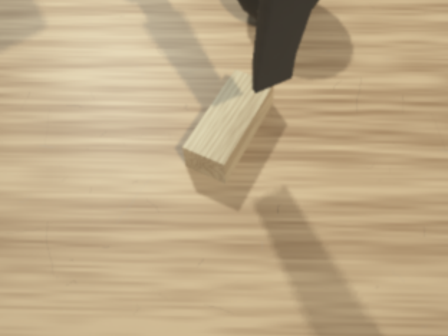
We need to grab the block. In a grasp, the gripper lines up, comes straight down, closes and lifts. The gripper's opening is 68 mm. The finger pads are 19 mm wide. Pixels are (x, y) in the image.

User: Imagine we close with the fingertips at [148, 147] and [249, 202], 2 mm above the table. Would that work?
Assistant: Yes
